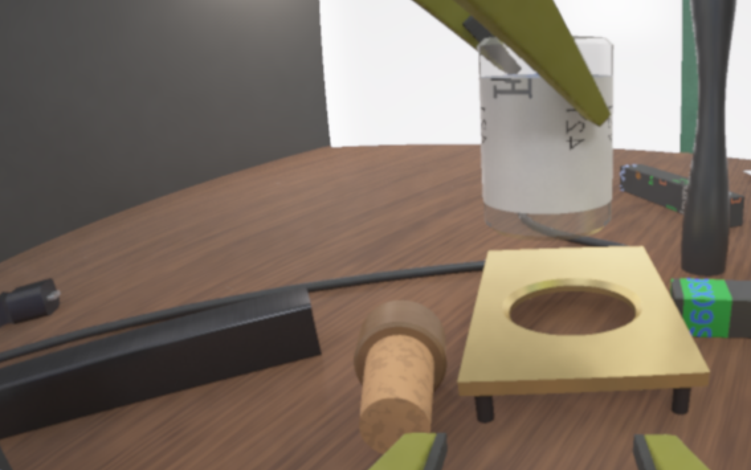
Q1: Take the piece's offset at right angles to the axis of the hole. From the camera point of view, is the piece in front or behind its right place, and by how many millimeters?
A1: In front, 2.9 mm
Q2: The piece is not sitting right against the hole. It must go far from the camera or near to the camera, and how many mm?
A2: Far from the camera, by 2.9 mm.
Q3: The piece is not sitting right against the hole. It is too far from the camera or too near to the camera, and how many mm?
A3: Too near to the camera, by 2.9 mm.
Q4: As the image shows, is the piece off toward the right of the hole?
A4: No
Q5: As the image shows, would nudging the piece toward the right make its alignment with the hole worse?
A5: No
